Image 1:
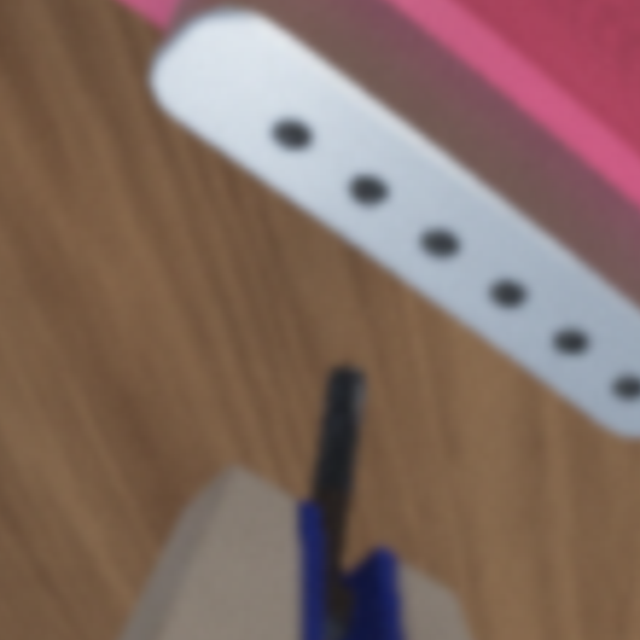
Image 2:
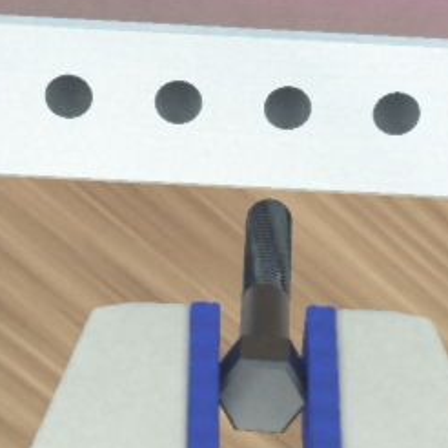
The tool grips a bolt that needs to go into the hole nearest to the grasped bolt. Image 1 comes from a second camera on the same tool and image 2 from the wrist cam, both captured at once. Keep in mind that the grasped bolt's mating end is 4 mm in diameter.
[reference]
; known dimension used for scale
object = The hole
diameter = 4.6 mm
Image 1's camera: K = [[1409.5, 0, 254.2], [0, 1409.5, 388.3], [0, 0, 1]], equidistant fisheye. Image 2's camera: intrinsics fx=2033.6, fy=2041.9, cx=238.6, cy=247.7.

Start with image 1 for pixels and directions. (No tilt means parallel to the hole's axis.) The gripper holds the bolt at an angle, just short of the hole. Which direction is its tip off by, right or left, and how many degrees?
Left, 3 degrees

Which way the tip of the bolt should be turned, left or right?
It should be turned to the right.

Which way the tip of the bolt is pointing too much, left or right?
It points too much to the left.

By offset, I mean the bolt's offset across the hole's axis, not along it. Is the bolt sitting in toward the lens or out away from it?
out

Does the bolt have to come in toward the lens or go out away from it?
in

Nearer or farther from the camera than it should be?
farther

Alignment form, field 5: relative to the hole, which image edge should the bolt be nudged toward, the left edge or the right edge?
Left edge

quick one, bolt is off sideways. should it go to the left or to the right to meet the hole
to the left
